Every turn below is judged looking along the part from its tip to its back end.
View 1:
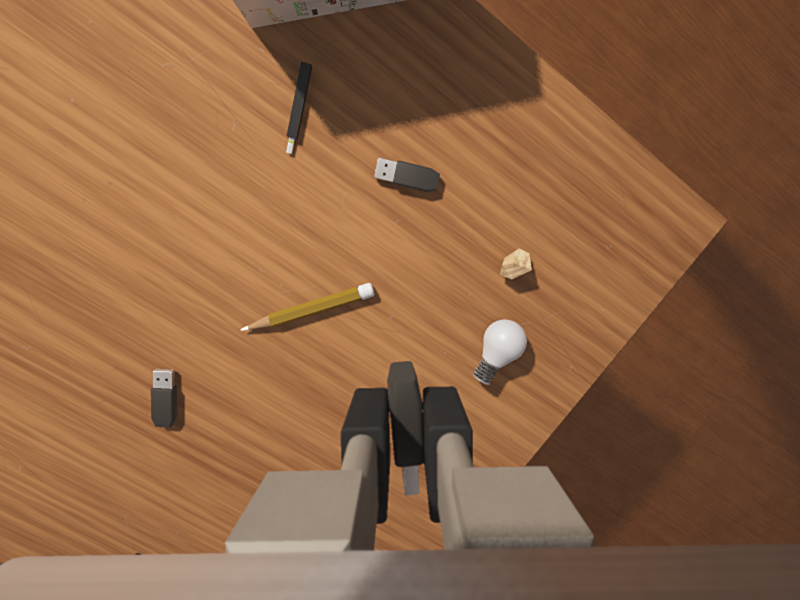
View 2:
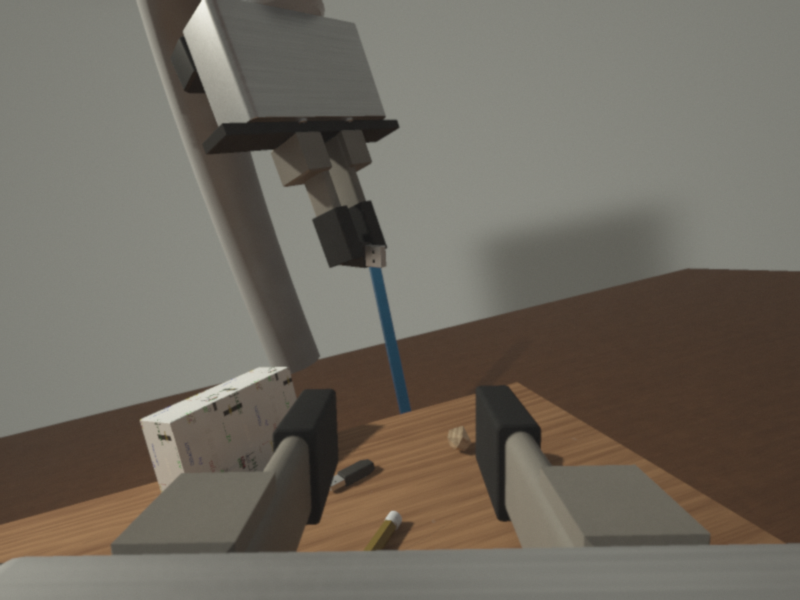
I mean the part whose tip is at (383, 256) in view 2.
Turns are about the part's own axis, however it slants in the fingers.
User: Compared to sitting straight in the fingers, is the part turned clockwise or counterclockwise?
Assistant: Clockwise
